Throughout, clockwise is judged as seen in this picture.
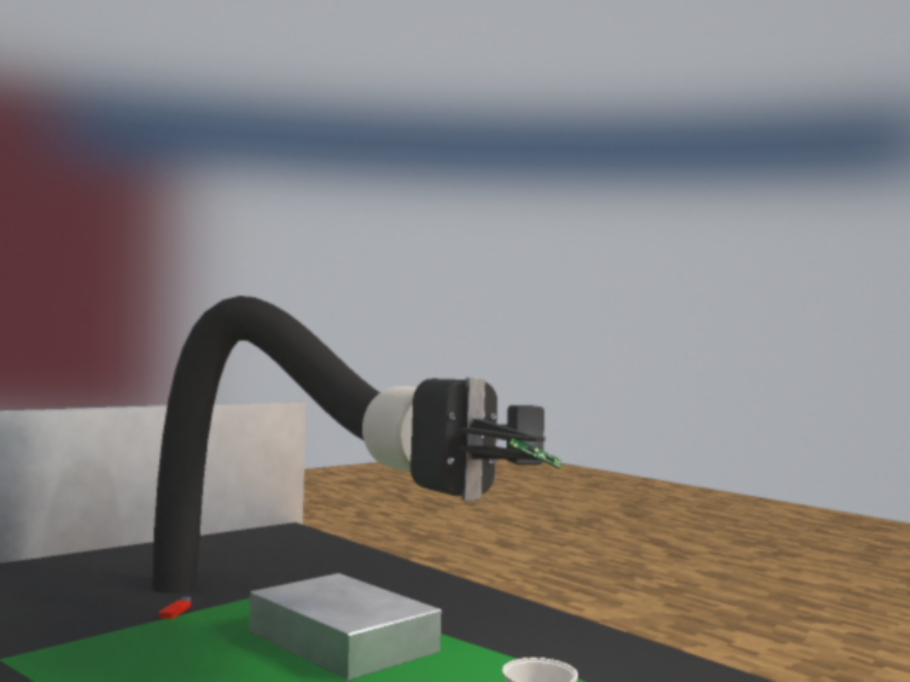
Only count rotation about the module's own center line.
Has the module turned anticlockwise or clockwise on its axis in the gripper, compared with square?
clockwise

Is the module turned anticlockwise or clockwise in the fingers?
clockwise
